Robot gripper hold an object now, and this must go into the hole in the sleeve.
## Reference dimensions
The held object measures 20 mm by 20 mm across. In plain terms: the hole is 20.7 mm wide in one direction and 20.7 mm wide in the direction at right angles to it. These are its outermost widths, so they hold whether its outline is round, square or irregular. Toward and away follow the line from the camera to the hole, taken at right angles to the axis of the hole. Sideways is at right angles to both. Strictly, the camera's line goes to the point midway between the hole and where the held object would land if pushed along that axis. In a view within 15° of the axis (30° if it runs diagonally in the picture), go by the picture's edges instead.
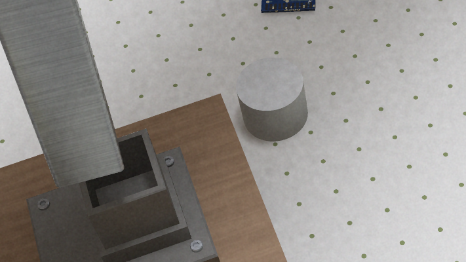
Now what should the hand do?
Tilt the object's back end 4.8° left and 4.1° closer to the camera, pivoting on its tip. Move the object 6.6 mm right and 2.6 mm farther from the camera. Then guide it straight in.
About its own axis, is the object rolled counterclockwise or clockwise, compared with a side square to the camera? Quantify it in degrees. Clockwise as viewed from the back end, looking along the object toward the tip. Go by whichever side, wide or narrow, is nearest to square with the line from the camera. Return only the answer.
Clockwise, 4.4°
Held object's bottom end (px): (85, 154)
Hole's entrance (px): (117, 170)
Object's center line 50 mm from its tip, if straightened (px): (31, 42)
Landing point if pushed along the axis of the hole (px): (100, 185)
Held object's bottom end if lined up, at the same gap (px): (103, 138)
